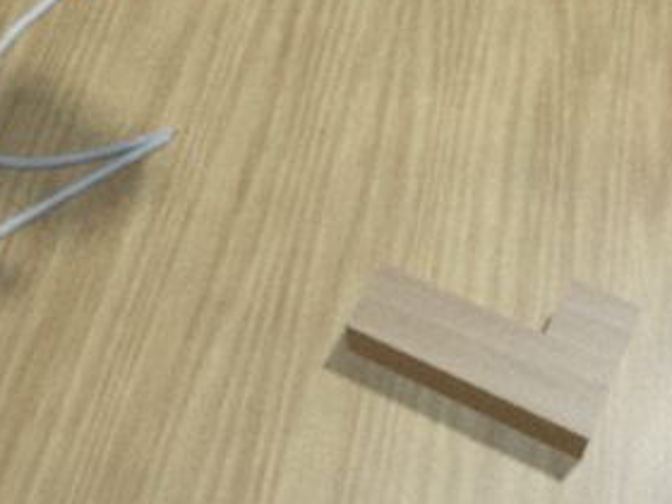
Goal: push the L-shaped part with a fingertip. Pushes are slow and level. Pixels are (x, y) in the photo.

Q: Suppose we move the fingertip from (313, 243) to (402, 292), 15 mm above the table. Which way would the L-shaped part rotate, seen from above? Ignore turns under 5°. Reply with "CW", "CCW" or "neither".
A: neither
